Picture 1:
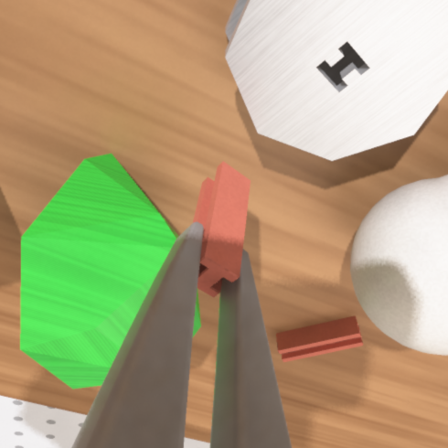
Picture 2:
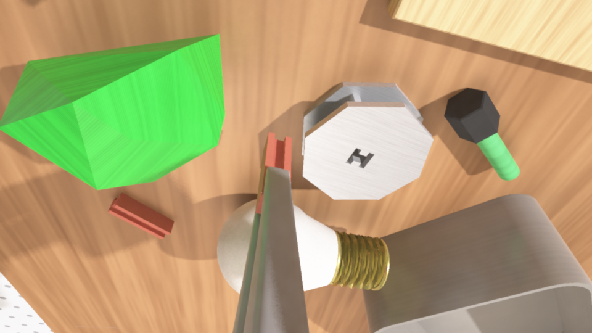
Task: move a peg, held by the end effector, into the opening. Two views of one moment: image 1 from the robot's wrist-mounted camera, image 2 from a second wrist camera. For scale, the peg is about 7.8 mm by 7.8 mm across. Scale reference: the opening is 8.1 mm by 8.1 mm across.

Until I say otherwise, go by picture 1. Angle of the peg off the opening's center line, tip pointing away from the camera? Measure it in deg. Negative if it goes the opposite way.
2
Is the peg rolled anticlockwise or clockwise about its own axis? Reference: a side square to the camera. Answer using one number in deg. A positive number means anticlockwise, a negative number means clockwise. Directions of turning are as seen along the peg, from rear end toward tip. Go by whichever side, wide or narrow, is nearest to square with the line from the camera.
-30
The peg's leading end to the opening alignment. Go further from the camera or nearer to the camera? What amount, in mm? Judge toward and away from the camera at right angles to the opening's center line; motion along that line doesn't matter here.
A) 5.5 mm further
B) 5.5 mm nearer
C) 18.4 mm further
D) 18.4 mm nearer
D
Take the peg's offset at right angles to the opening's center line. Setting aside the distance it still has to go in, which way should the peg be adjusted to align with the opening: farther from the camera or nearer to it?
Nearer
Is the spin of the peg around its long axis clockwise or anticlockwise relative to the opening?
anticlockwise
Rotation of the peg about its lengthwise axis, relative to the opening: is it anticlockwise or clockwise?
anticlockwise
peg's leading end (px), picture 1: (226, 180)
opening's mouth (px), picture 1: (343, 67)
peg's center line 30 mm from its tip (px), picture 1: (209, 277)
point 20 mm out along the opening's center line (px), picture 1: (361, 117)
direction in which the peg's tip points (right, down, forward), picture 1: [0.07, -0.64, 0.76]
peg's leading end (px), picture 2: (277, 143)
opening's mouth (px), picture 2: (359, 158)
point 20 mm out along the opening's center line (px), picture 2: (368, 198)
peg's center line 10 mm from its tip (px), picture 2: (275, 161)
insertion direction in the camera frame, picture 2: [-0.02, -0.69, 0.73]
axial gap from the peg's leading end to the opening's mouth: 7.7 mm
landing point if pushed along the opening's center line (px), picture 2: (277, 129)
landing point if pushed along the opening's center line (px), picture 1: (226, 161)
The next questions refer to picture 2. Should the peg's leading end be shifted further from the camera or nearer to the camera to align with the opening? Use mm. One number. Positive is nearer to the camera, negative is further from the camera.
-18.0
